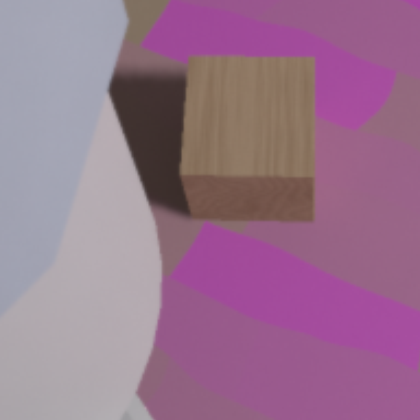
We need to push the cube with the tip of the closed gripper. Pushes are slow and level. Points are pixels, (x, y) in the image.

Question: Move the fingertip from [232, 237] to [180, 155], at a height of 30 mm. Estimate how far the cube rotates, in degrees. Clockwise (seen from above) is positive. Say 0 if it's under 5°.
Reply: 32
